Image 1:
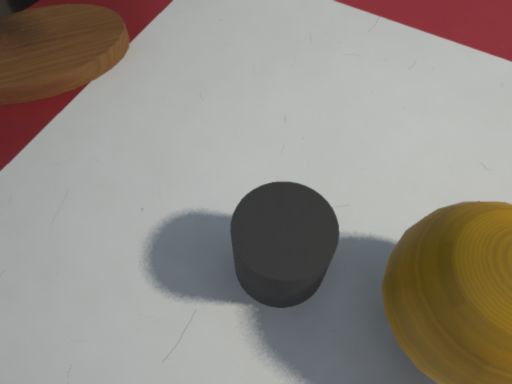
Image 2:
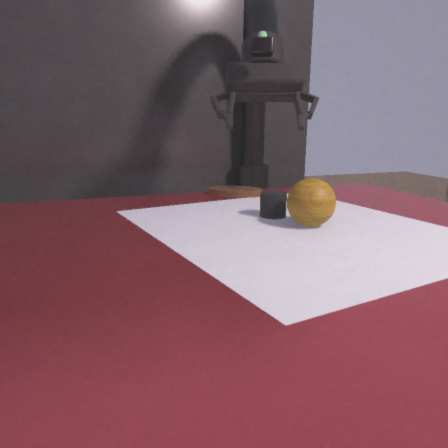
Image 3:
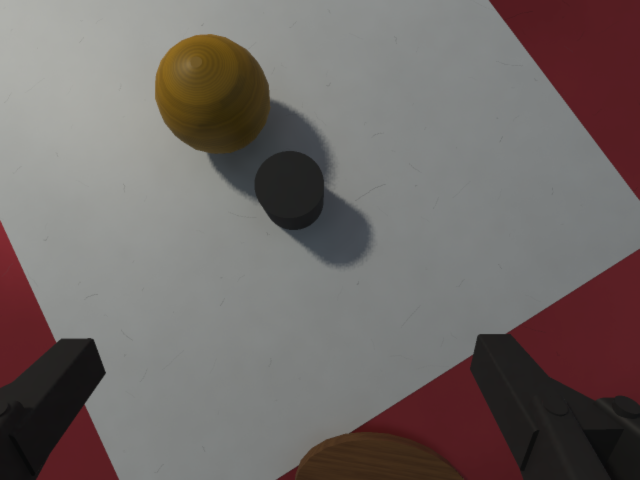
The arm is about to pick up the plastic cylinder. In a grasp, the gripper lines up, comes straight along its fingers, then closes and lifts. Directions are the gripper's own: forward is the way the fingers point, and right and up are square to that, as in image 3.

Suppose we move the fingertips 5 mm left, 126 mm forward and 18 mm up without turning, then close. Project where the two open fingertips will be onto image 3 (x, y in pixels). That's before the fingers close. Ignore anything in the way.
[202, 174] and [386, 172]

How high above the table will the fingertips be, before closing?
34 mm

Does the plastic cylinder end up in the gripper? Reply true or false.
true
